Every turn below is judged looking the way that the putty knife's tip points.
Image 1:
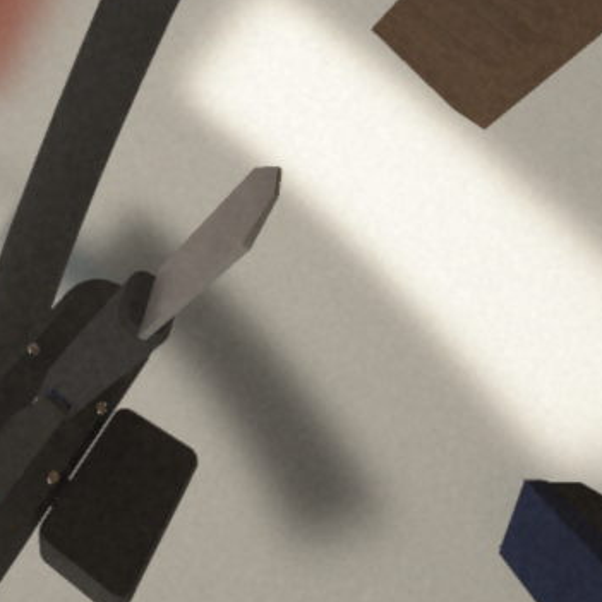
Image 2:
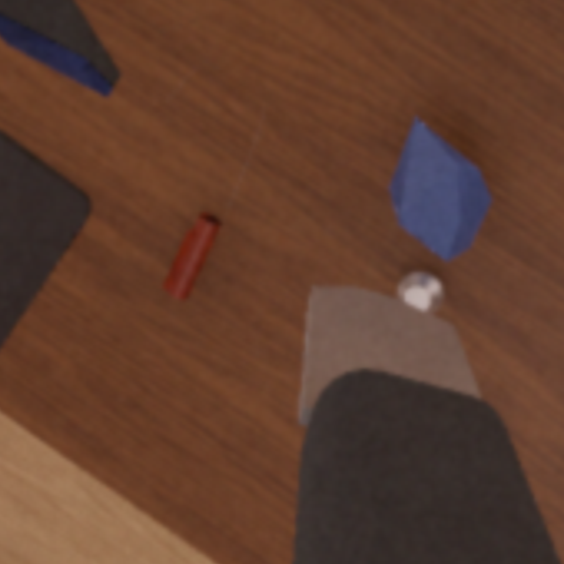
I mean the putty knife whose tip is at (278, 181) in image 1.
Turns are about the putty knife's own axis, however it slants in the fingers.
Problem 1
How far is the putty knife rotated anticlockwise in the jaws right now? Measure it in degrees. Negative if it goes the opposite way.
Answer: -16.3
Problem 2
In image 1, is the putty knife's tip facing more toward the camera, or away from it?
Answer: Toward
